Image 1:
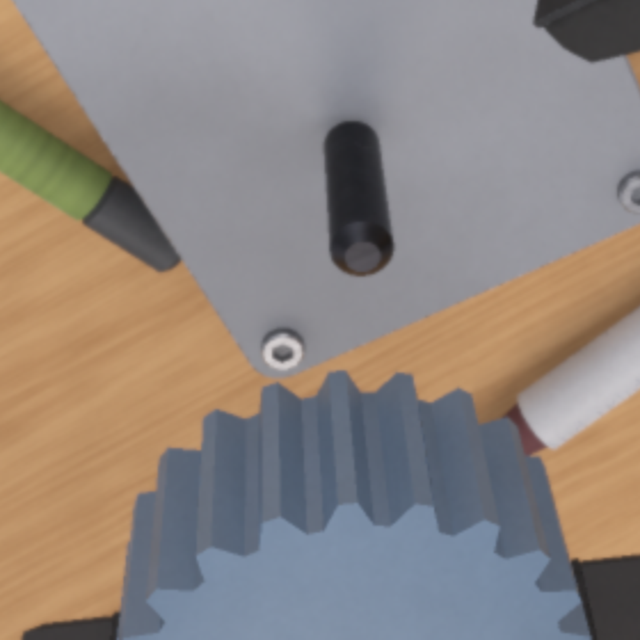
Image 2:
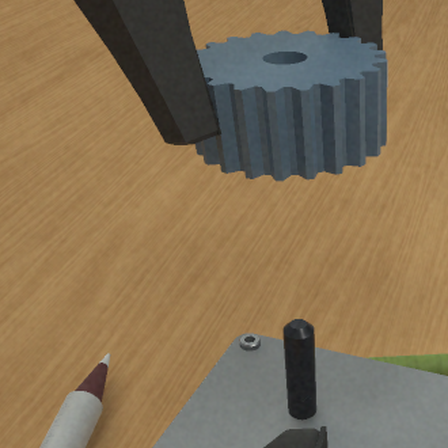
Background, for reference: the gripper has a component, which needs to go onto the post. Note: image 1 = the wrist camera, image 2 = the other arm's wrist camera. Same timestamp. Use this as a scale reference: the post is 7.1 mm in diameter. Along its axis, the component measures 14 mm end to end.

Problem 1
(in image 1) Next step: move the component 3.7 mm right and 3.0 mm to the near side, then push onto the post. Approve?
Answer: Not yet. Swing the component's rear end 2 degrees to the near side, pivoting on its leading end. Then make that move, and slide it straight on.
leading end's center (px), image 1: [345, 538]
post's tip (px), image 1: [362, 256]
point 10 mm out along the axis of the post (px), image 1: [367, 309]
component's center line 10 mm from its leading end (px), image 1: [353, 635]
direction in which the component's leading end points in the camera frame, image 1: [-0.13, -0.46, 0.88]
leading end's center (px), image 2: [291, 140]
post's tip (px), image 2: [298, 323]
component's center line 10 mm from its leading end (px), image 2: [287, 83]
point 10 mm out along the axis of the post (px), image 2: [296, 285]
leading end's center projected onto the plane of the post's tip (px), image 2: [299, 311]
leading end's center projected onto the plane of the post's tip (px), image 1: [331, 283]

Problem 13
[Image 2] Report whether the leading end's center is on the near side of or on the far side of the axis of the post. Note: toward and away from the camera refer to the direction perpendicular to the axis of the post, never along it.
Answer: far side

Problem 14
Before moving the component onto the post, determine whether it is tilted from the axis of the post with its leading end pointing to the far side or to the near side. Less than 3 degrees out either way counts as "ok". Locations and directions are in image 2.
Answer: ok
